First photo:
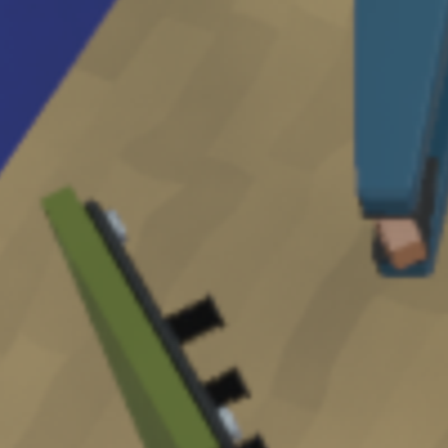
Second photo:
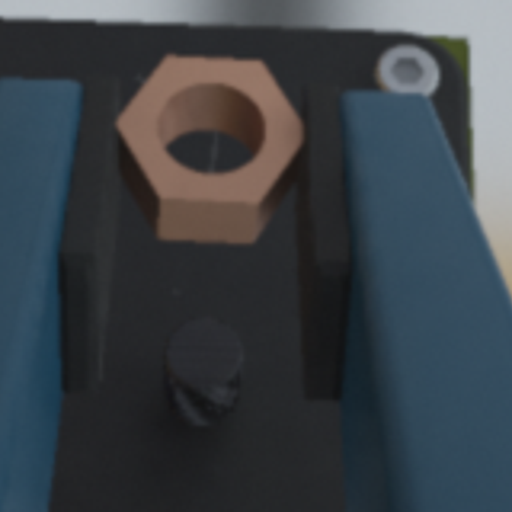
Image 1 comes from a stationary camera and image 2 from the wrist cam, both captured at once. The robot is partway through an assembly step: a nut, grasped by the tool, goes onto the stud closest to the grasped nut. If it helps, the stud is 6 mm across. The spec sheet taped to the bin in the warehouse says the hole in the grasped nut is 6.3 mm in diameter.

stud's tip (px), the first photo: (217, 310)
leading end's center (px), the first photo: (381, 237)
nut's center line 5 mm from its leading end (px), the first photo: (411, 224)
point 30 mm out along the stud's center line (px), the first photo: (391, 224)
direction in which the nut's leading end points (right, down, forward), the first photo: [-0.90, 0.41, -0.13]
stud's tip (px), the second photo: (203, 352)
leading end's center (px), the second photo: (207, 173)
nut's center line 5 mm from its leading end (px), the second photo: (212, 128)
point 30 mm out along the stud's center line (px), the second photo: (209, 175)
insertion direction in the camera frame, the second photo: [-0.02, 0.41, 0.91]
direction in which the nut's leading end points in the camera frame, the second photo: [-0.07, 0.48, 0.87]
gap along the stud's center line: 28 mm
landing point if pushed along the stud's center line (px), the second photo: (201, 336)
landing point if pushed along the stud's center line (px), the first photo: (221, 316)
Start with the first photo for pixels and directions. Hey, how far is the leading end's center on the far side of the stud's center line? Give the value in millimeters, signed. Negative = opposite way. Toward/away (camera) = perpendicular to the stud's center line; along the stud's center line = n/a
-1
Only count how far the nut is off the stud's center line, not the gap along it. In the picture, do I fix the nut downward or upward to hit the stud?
Fix it upward in the picture.
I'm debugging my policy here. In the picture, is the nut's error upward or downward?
Downward
